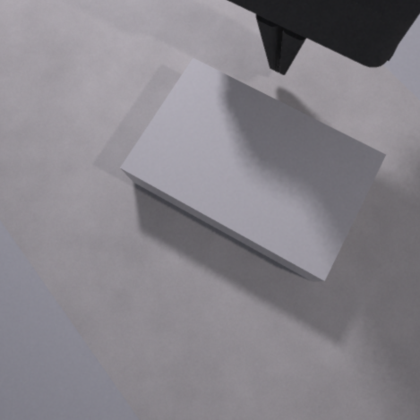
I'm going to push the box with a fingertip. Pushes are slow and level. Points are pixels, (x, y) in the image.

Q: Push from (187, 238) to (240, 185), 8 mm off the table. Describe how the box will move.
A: It slides along with almost no turn.
